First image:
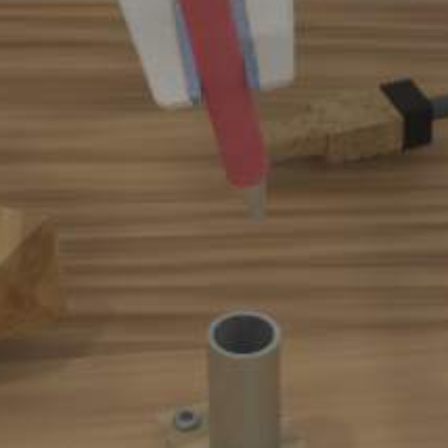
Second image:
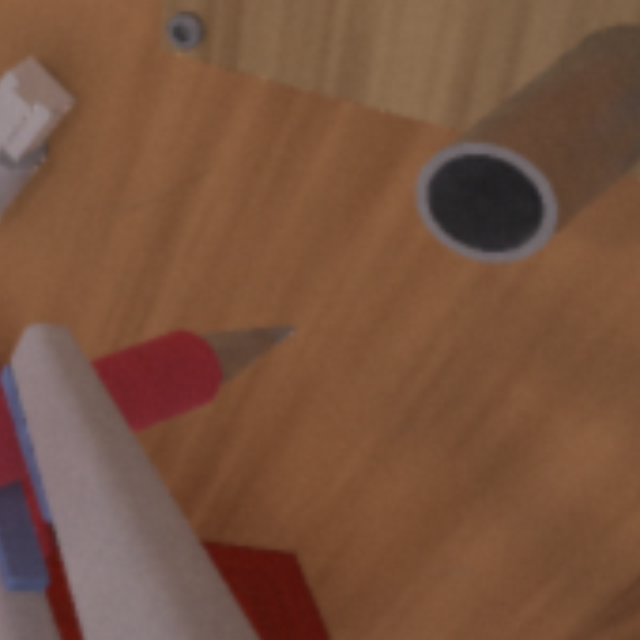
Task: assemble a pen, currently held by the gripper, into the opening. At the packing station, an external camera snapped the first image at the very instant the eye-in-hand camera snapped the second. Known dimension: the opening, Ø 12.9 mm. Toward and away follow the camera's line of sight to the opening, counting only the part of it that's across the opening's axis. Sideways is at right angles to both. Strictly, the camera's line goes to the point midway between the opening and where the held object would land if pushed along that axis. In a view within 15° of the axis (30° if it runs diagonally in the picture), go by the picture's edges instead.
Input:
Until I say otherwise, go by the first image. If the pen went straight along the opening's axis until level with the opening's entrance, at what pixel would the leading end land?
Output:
(263, 344)

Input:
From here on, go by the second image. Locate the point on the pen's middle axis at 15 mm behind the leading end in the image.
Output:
(201, 362)

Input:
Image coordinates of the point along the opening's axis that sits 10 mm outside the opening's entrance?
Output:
(435, 243)

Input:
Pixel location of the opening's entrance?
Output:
(483, 203)

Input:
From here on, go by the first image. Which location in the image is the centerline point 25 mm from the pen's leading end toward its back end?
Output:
(240, 143)

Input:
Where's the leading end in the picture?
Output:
(262, 230)

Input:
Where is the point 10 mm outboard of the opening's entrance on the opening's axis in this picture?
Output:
(243, 296)

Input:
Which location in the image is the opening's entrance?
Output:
(243, 334)

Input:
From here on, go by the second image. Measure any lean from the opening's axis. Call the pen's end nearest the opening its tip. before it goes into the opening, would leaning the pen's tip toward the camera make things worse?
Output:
no

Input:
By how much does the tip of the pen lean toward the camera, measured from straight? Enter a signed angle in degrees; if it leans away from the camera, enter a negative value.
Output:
-8°

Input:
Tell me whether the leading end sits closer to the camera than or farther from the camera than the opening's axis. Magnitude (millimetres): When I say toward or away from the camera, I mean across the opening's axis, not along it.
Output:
4.6 mm farther

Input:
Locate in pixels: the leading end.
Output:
(291, 328)

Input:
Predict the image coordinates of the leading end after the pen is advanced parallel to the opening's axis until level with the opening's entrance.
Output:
(438, 209)

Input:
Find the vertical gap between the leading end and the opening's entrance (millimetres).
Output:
29.6

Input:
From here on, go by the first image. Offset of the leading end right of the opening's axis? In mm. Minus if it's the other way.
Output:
4.1

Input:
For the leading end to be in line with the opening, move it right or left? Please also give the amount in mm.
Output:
4.1 mm left
